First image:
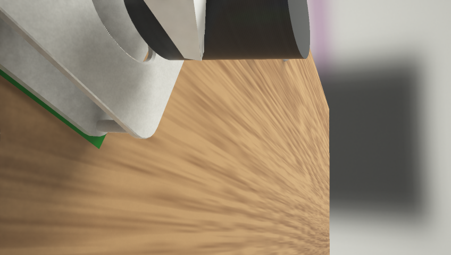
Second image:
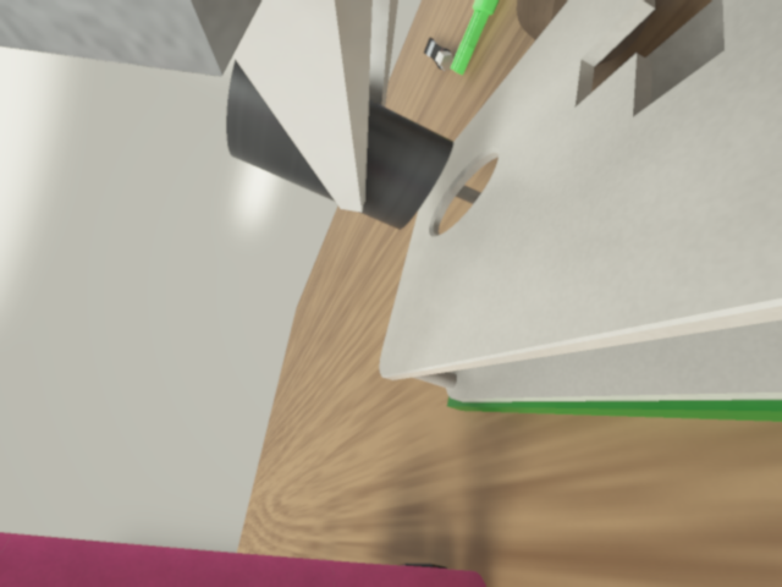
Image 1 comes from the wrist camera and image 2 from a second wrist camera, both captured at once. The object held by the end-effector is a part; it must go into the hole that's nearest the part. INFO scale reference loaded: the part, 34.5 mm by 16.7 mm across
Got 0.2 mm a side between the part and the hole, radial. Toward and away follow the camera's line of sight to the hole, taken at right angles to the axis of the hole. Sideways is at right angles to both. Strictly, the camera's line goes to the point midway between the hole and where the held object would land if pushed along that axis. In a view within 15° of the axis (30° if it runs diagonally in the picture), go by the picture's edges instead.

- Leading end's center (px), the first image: (154, 22)
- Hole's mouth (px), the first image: (126, 21)
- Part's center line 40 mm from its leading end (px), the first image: (270, 14)
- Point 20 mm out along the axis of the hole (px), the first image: (177, 15)
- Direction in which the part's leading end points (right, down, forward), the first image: [-0.90, -0.08, 0.42]
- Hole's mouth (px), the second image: (458, 196)
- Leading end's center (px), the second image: (422, 189)
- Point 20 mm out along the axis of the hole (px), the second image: (389, 165)
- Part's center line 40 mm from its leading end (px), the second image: (274, 120)
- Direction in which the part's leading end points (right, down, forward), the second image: [0.91, 0.36, 0.21]
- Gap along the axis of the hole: 9 mm
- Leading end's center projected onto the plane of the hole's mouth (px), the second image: (453, 203)
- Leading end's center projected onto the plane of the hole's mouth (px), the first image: (132, 25)
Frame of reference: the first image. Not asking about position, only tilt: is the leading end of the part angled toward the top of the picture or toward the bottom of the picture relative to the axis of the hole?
Up
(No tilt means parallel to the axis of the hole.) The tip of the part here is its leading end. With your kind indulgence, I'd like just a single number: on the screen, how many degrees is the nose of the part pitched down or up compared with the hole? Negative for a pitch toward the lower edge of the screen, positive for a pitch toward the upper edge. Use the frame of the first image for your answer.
+2.5°
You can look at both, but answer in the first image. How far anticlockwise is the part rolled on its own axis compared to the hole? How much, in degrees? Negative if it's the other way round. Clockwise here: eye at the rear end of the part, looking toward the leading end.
5.2
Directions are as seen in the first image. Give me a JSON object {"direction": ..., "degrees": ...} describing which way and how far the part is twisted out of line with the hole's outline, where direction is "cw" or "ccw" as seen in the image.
{"direction": "ccw", "degrees": 5.2}
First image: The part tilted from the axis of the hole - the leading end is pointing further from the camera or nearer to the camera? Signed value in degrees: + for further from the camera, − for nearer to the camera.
1.1
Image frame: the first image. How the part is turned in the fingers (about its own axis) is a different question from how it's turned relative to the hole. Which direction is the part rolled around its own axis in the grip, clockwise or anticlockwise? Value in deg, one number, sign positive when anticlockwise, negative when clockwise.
0.2
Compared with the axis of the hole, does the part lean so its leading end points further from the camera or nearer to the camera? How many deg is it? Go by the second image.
Nearer, 2.5°
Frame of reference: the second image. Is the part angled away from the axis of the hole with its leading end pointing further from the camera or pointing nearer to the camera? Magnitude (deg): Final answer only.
Nearer, 2.5°
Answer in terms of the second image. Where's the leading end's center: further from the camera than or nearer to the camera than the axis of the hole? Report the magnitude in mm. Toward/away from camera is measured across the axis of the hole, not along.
Further, 1 mm
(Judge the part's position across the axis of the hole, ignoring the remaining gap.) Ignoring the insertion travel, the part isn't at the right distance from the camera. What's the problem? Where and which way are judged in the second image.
It's too far from the camera.
